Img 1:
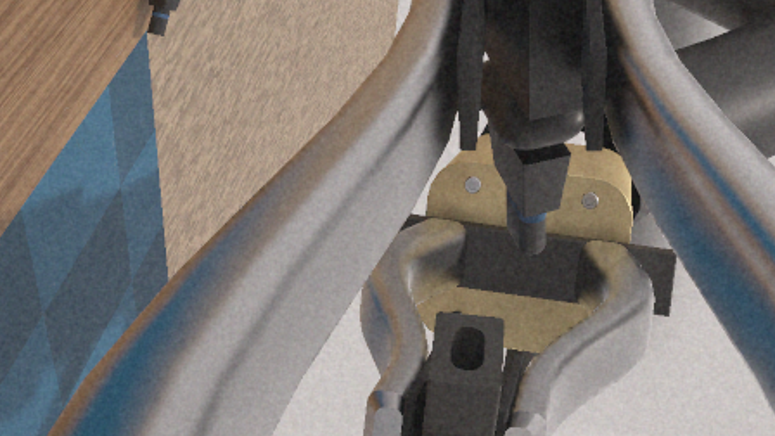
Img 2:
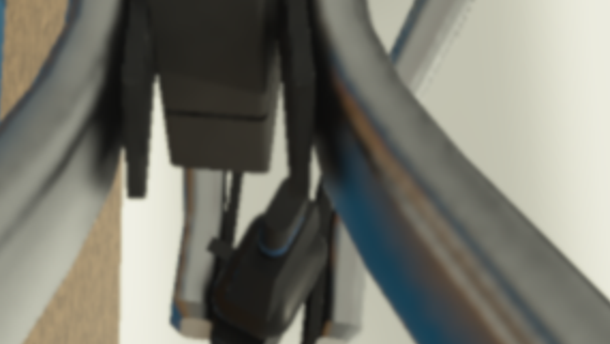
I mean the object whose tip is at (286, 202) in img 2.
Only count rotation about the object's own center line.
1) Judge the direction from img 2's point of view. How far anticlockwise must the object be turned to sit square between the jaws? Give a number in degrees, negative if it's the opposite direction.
21
